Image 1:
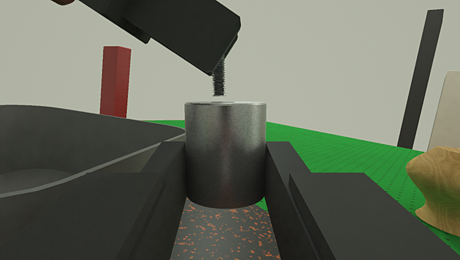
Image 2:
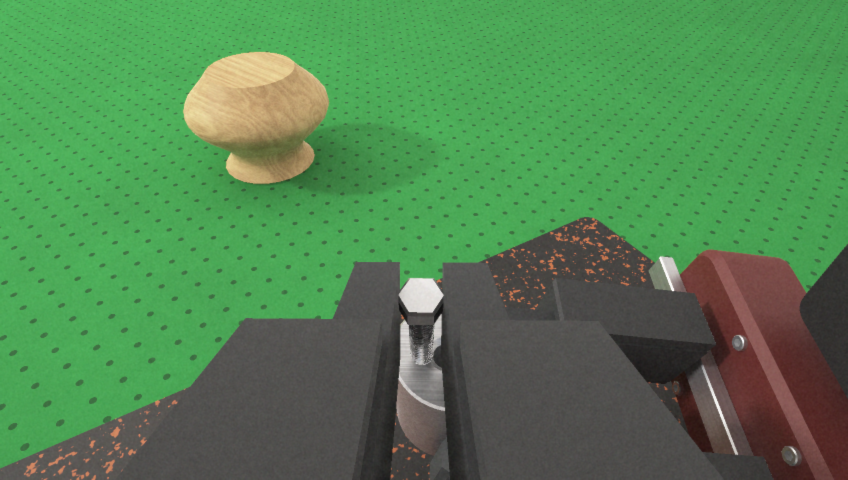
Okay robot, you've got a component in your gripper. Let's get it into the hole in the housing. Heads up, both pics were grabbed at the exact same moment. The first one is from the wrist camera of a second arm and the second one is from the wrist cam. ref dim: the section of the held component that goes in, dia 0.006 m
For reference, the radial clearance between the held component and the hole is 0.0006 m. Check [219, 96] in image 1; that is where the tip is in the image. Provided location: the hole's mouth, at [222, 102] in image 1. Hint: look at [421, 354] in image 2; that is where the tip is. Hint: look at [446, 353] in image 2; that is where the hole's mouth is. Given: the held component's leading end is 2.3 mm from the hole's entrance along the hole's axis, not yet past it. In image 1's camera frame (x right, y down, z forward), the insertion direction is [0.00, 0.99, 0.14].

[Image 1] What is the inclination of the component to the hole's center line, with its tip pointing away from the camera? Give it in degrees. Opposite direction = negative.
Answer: -1
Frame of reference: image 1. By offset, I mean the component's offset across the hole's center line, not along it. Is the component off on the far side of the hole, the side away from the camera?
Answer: Yes
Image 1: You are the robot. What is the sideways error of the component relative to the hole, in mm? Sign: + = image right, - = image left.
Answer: -1.4 mm
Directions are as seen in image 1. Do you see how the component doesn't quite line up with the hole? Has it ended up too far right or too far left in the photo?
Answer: It's ended up too far left.
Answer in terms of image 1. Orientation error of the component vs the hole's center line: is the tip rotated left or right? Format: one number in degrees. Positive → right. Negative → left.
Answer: 2
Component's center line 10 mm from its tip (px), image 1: [218, 72]
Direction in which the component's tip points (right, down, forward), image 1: [0.04, 0.99, 0.13]
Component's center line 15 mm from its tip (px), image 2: [421, 326]
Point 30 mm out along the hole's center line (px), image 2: [453, 287]
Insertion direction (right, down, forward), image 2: [0.01, 0.65, 0.76]
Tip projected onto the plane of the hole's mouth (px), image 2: [421, 358]
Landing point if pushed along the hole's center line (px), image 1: [219, 101]
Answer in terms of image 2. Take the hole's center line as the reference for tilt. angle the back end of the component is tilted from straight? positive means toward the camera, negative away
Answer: +2°
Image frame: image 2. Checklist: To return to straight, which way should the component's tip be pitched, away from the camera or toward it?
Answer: The tip should be pitched 2° toward the camera.
